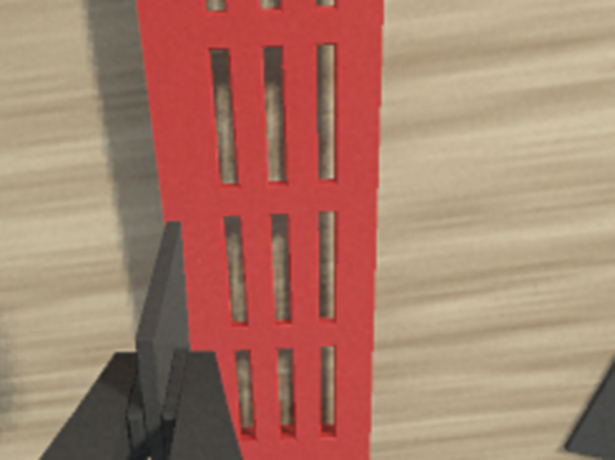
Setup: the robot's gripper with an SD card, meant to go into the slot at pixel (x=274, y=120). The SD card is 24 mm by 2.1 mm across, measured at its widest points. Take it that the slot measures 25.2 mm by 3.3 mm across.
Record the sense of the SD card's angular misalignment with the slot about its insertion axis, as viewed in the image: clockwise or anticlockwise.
clockwise

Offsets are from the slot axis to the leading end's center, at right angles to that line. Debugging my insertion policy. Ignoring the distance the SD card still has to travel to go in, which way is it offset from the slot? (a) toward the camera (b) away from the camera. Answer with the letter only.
b

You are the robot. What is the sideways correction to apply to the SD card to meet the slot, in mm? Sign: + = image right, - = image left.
+12.7 mm

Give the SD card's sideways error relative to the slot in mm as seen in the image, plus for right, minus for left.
-12.7 mm
